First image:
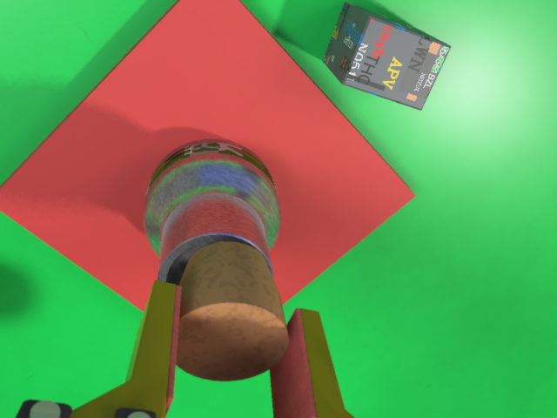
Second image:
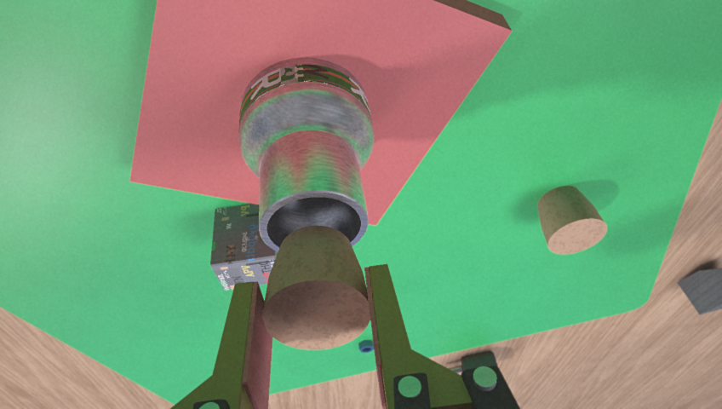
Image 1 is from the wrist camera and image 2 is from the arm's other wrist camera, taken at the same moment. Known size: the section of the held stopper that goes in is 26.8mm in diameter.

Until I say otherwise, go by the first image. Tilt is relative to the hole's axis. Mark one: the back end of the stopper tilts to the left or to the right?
left
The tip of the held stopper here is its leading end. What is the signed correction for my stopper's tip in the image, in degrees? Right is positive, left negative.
-2°
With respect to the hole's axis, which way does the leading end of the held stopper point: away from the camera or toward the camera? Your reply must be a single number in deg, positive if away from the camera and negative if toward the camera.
-11
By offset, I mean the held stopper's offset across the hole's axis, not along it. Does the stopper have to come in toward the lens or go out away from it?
out
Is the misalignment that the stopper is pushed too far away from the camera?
No
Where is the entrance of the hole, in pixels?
(216, 284)
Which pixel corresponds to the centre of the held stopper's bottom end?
(227, 272)
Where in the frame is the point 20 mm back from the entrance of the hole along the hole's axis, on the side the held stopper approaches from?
(218, 330)
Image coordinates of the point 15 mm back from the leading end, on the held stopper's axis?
(227, 315)
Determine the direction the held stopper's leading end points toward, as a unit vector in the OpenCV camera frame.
[-0.08, -0.62, 0.78]
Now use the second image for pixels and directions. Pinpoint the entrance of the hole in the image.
(314, 228)
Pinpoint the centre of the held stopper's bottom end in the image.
(316, 252)
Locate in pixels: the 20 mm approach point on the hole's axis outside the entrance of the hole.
(319, 287)
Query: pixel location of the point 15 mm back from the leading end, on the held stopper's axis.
(316, 291)
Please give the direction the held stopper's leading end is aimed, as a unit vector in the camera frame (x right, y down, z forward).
[-0.08, -0.62, 0.78]
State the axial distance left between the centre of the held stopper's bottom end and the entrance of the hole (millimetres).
3.9
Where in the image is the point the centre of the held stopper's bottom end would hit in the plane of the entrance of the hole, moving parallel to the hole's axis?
(315, 242)
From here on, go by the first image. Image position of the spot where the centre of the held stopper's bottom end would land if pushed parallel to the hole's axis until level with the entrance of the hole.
(226, 264)
